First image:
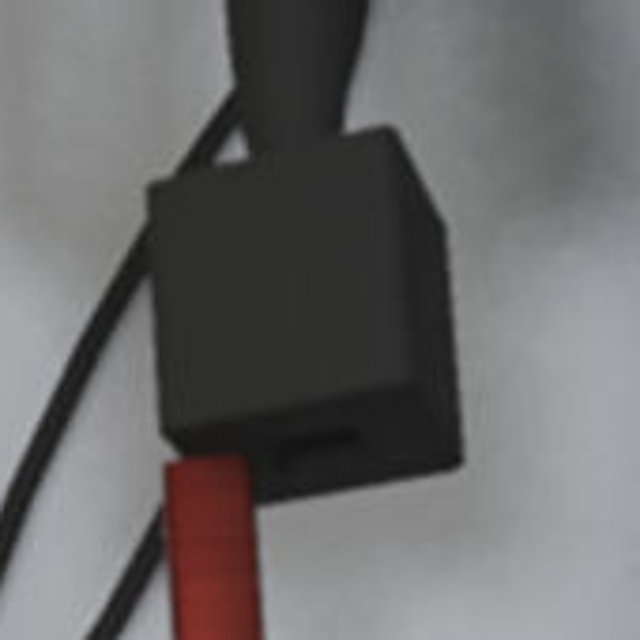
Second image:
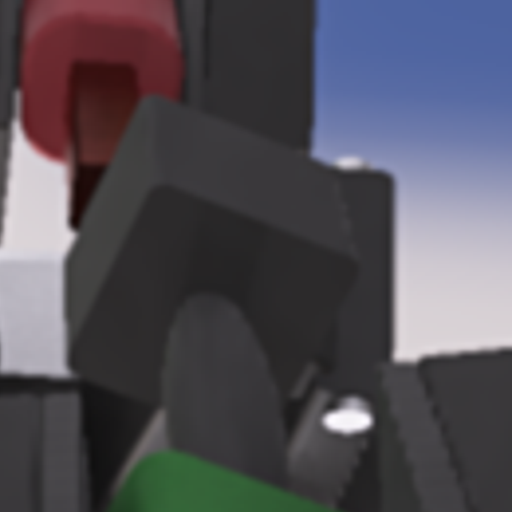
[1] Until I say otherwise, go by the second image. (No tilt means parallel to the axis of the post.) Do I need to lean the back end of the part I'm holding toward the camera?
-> Yes.

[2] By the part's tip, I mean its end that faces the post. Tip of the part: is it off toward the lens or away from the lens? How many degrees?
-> Toward the lens, 2°

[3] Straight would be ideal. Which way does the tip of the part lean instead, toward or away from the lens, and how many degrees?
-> Toward the lens, 2°

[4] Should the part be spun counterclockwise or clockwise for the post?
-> Counterclockwise

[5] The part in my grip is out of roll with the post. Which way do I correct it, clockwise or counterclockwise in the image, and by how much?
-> Counterclockwise, by 18°.

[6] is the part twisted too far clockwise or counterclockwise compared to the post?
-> clockwise

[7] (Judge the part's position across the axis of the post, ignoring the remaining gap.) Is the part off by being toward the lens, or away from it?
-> Away from the lens, 2 mm.

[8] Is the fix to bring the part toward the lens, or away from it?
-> Toward the lens, 2 mm.

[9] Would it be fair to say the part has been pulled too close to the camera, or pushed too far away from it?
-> pushed

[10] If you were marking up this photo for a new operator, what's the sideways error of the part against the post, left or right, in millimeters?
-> Right, 6 mm
